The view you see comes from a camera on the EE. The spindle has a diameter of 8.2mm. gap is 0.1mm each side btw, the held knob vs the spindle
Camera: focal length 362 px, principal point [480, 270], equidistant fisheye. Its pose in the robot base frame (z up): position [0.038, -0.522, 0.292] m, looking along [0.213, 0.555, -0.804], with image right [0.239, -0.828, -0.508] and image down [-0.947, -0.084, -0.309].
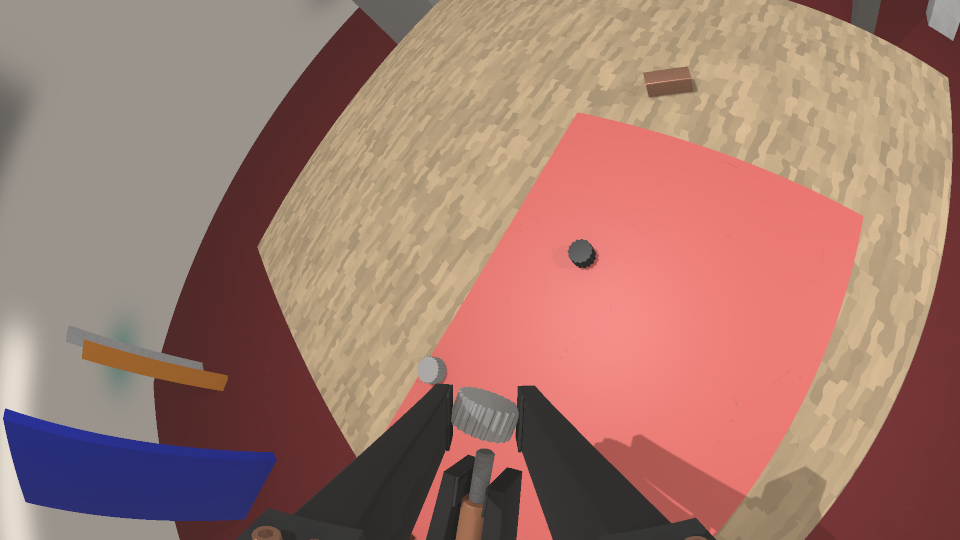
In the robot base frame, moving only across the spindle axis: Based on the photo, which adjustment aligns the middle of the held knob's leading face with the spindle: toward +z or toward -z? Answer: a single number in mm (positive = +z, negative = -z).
-2.5

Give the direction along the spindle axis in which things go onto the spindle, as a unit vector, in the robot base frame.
[-0.98, 0.00, -0.19]

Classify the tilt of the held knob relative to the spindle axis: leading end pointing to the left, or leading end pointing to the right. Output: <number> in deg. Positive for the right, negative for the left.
-12

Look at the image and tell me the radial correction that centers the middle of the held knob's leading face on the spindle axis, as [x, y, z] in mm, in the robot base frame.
[0.5, -3.2, -2.5]

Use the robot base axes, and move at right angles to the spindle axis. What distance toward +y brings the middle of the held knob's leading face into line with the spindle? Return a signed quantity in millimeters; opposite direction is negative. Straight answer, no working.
-3.2

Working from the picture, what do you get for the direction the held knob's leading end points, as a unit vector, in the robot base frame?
[-0.98, 0.17, -0.07]

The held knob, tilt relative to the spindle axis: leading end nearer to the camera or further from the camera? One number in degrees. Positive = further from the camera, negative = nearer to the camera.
-1

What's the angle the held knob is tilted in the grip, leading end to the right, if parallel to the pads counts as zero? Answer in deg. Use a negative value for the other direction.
-19

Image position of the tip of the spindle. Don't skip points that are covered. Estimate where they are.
[485, 451]

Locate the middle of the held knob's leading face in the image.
[479, 427]

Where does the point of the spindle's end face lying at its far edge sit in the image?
[486, 448]

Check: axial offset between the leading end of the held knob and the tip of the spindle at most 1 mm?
no

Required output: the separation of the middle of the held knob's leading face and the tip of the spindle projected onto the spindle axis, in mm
11.2 mm

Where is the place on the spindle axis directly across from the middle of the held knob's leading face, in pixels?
[489, 428]

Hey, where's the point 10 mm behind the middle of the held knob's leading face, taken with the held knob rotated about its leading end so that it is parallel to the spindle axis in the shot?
[483, 405]

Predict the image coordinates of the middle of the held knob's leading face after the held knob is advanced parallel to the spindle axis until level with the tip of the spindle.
[476, 450]
